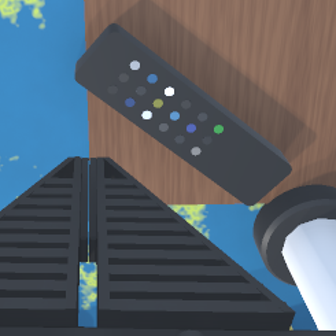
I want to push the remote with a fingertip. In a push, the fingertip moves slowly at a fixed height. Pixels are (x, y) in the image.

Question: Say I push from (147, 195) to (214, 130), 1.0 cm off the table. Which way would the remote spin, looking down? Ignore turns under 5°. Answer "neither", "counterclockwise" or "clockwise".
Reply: counterclockwise
